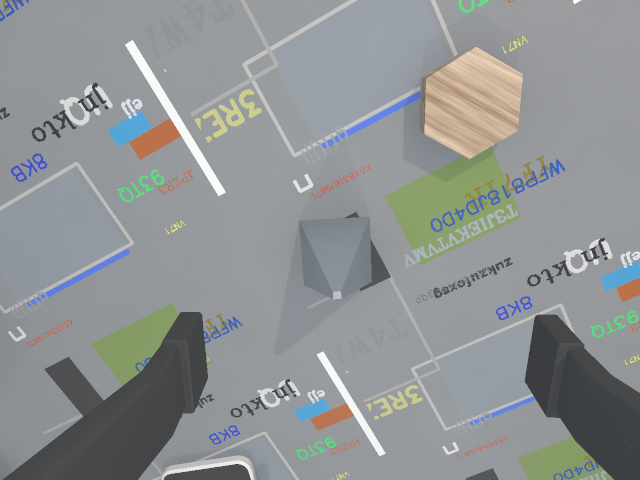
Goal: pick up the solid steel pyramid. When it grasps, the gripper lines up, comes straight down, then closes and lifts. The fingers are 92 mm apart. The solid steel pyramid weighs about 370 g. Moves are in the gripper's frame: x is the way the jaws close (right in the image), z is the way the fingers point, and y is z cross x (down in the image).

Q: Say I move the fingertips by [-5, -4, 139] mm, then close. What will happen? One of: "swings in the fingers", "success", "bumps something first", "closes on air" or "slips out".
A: closes on air
